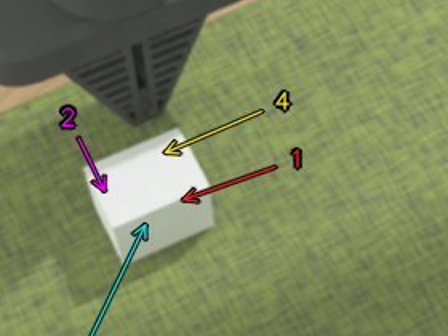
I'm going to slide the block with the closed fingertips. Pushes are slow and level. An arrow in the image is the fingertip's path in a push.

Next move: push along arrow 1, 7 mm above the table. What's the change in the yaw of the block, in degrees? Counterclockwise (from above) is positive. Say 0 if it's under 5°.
0

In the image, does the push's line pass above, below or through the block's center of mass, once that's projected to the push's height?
Through it

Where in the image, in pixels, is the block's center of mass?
[150, 197]

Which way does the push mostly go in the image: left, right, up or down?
left

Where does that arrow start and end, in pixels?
From [275, 167] to [183, 199]
